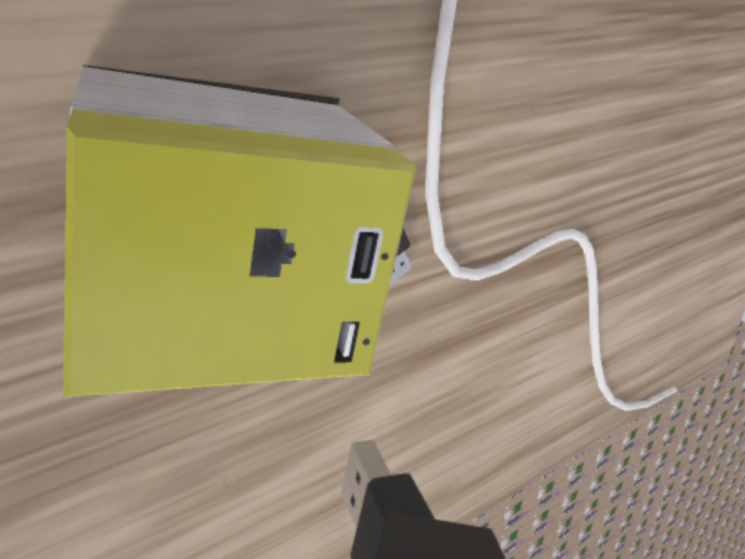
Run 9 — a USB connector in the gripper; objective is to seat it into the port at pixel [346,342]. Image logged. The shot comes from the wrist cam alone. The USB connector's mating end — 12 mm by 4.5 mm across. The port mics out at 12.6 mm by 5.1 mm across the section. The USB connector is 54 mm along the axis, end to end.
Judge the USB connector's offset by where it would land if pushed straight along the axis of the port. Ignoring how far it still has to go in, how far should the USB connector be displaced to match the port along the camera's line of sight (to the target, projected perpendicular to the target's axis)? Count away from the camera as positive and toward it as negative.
+6.9 mm

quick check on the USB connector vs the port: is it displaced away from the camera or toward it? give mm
toward the camera, 6.9 mm

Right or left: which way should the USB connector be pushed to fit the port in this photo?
It should be pushed to the right.
